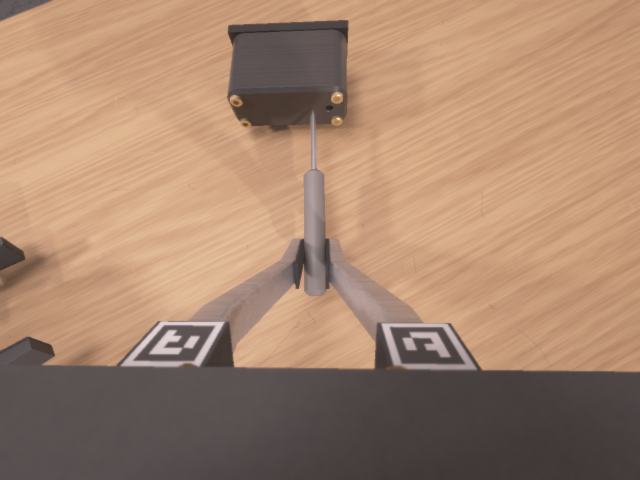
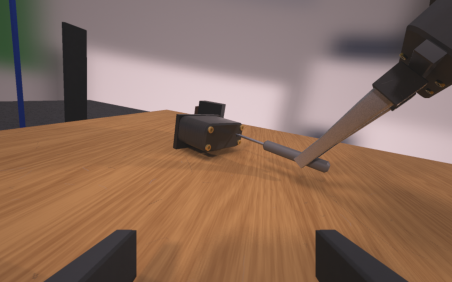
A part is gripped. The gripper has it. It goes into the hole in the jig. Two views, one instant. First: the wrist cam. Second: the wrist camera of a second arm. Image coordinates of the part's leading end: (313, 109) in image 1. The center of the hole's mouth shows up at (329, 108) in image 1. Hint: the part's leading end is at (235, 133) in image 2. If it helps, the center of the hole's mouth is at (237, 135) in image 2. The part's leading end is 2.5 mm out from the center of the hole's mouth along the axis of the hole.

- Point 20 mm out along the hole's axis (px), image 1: (329, 140)
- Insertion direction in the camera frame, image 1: [0.01, -0.96, 0.29]
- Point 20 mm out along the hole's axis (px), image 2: (252, 139)
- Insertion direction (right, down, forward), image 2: [-0.77, -0.27, 0.58]
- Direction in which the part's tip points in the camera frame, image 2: [-0.77, -0.31, 0.55]
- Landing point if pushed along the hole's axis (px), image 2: (233, 133)
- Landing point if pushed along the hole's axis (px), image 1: (313, 105)

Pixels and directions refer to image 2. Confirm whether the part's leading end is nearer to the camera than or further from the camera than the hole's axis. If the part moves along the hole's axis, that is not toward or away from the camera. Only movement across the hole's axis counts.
Nearer

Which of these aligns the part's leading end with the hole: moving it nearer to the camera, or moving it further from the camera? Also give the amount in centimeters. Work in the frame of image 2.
Further, 0.89 cm

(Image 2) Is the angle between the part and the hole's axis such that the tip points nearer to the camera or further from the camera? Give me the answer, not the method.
Nearer

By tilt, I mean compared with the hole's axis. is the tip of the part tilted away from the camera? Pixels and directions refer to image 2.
no

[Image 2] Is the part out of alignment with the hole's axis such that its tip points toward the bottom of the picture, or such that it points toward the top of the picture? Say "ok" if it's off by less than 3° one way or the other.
ok

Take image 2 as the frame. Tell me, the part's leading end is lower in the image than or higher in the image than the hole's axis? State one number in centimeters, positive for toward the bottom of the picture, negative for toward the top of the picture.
-0.04

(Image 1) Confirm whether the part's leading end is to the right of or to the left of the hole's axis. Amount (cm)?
Left, 0.86 cm

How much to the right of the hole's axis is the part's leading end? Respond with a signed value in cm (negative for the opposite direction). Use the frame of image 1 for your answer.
-0.86
